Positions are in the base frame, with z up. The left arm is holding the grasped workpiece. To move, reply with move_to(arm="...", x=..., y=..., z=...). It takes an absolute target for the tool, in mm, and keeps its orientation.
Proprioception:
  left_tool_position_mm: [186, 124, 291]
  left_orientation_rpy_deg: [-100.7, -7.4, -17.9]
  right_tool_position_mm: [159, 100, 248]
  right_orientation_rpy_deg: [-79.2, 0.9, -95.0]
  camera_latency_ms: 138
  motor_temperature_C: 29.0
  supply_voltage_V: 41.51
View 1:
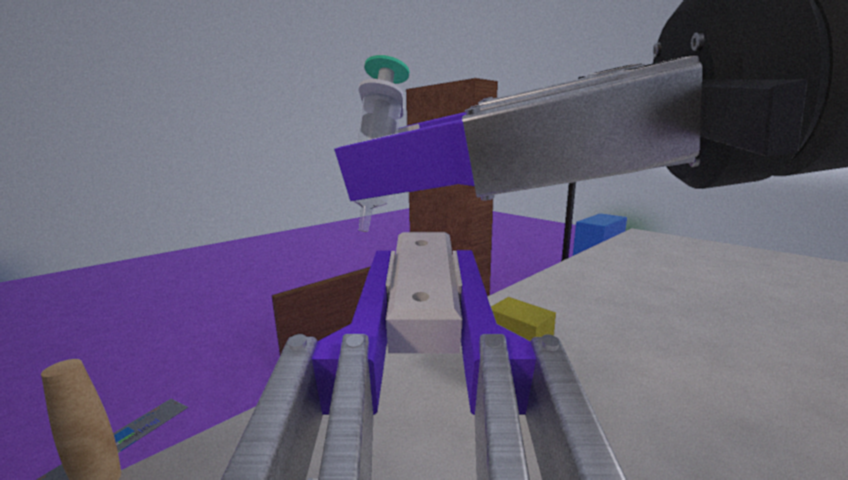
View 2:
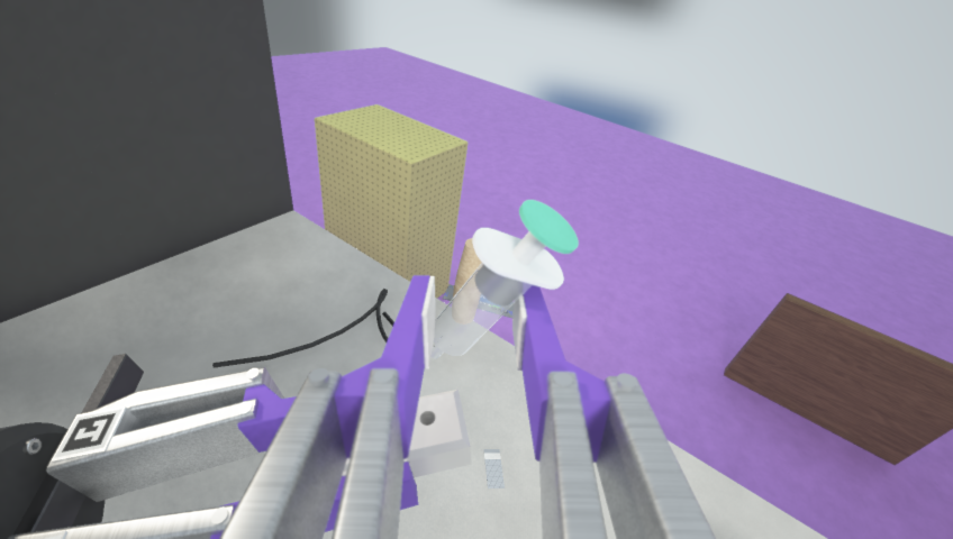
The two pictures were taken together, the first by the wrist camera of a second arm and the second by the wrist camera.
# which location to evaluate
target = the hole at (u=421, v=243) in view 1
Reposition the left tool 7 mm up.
move_to(arm="left", x=186, y=124, z=298)

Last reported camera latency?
138 ms
